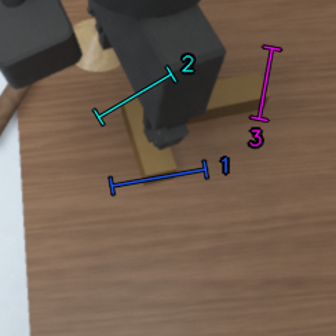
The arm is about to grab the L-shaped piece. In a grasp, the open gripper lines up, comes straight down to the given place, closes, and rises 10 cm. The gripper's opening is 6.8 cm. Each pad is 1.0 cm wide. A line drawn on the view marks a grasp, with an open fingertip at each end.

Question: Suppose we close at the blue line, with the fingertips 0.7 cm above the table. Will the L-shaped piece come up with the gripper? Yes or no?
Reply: Yes
